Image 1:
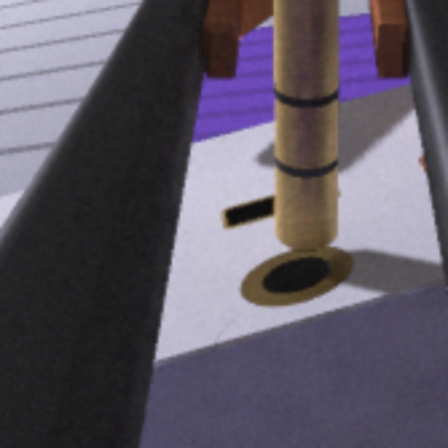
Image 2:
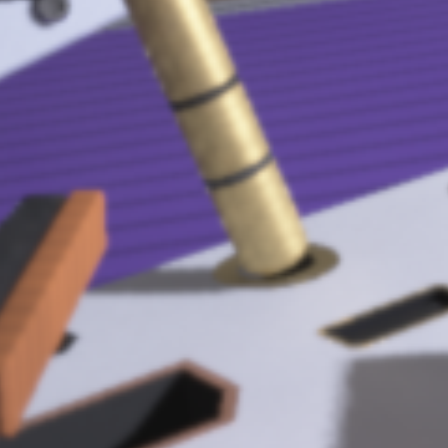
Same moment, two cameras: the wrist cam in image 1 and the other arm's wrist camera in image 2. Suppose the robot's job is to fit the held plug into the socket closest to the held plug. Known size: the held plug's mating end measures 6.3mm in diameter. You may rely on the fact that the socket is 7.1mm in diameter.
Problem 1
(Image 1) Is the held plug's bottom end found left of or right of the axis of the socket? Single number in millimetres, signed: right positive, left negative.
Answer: 1.8
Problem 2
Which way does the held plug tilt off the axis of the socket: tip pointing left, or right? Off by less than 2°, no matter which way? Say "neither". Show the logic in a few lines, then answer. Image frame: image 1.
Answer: Tip at [306, 240]
20 mm back along its center line: [306, 60]
If it were straight, that would be at [258, 57]
The difference has a component of 45.4 px right
At about 10.13 px/mm, that's 45.4 / 10.13 = 4.5 mm
Its top leans asin(4.5 / 20) = 13° that way, so its tip points left
Answer: Left
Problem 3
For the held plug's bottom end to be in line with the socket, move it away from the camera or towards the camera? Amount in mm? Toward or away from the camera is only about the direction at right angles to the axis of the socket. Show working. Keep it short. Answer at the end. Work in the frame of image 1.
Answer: Image 1: tip at [306, 240], socket at [296, 275]
Image 2: tip at [279, 262], socket at [276, 265]
Let g be the gap along the axis, d the offset away from image 1's camera, and s the offset to the right in image 1
s ≈ 1.8 mm
In image 1 it looks 3.0 mm out along the axis: 0.9 g + 0.44 d = 3.0
In image 2 it looks 0.2 mm out along the axis: 0.94 g - 0.29 d - 0.18 s = 0.2
Solving: g = 1.6 mm, d = 3.5 mm
Answer: Towards, 3.5 mm
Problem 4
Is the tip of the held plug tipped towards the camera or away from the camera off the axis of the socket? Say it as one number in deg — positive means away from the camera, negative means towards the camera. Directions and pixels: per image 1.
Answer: 9
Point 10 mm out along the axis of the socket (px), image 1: [272, 183]
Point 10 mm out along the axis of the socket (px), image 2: [263, 160]
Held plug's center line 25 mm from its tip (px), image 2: [165, 4]
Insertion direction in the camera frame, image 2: [0.10, 0.95, 0.29]
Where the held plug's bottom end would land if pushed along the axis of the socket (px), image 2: [281, 280]
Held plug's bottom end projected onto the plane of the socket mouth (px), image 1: [310, 255]
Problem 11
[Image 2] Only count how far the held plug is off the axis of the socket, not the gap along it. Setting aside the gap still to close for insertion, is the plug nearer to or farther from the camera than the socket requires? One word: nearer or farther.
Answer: nearer
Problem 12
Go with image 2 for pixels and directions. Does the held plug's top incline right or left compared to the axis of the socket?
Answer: Left
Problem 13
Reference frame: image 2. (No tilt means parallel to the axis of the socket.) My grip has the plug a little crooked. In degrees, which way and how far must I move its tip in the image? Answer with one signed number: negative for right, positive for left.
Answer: 16°
